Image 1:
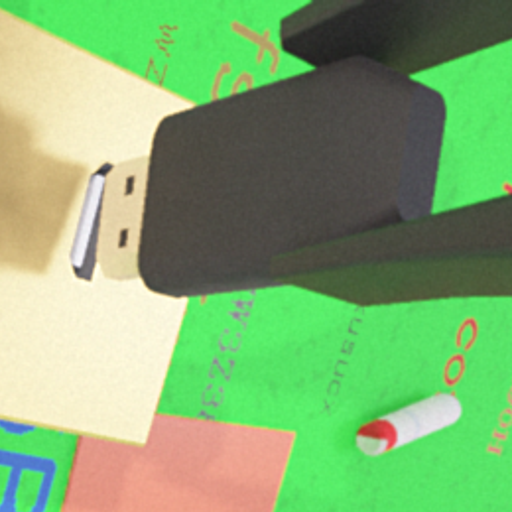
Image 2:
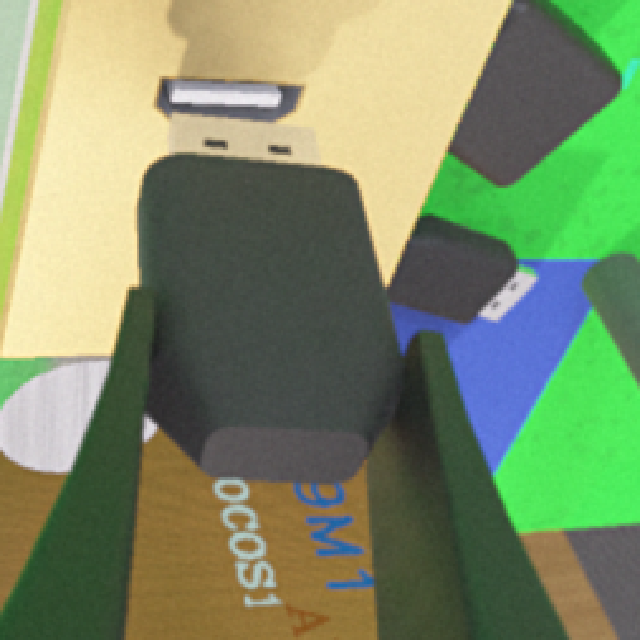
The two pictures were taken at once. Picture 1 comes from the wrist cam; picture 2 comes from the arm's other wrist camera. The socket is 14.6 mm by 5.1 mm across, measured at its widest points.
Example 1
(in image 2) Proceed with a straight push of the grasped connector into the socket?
No. Swing the grasped connector's tail end 8 degrees right and 5 degrees away from the camera, pivoting on its tip. Turn it 3 degrees clockwise, as seen from its tail end. Move the grasped connector 0.8 mm towards the camera. Then push it straight in.
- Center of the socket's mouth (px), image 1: (93, 221)
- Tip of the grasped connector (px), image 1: (112, 221)
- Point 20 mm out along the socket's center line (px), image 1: (220, 222)
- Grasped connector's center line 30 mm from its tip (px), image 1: (345, 172)
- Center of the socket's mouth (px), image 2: (228, 103)
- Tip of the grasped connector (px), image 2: (239, 137)
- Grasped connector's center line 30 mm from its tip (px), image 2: (273, 378)
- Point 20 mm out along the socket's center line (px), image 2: (284, 246)
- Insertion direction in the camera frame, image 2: [-0.25, -0.61, 0.75]
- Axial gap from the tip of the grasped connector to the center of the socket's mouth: 4.2 mm
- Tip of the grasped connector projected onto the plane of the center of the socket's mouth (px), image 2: (228, 109)
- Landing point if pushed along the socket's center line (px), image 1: (88, 221)
